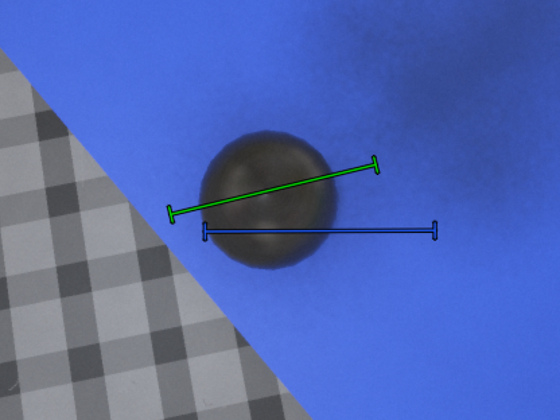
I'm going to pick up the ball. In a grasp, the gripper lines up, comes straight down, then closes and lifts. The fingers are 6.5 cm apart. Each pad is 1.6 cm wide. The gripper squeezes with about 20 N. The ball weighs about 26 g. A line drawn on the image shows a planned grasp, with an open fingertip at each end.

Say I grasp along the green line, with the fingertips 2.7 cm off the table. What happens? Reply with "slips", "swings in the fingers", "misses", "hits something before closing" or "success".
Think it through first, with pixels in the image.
Open fingertips: [170, 214] and [375, 164]
Way in: clear.
The fingers overlap it by 1.7 cm from their tips.
Width at the pads: 4.1 cm
Once gripped, the pads press on it about 10° from head-on.
Weight: about 26 g
Center of mass: [268, 199], 0.2 cm horizontally from the middle of where it's gripped
The pads can hold that.
Answer: success
